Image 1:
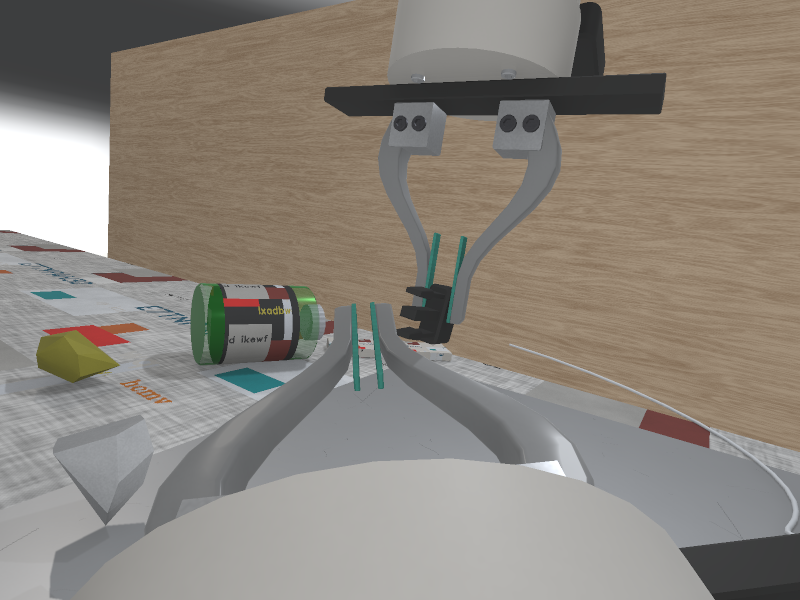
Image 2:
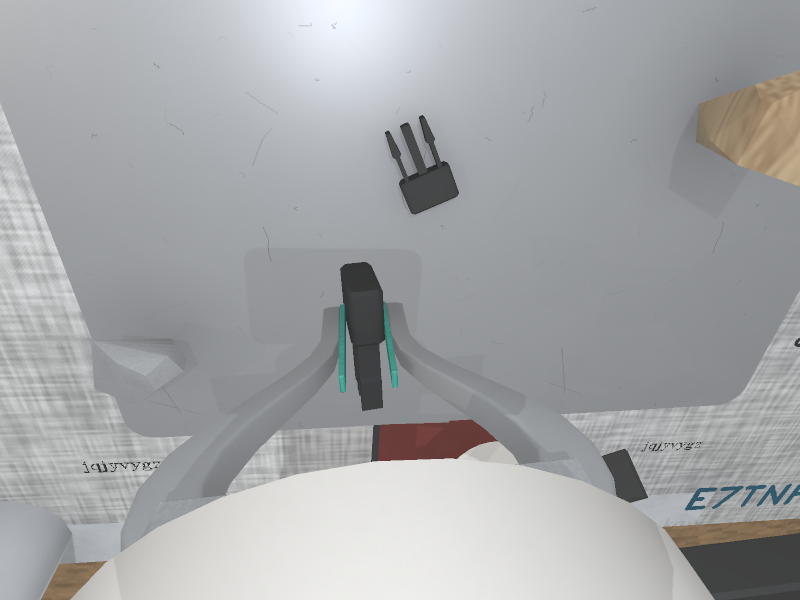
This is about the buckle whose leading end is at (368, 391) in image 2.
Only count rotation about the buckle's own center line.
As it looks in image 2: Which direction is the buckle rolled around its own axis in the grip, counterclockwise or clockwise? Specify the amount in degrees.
6° counterclockwise
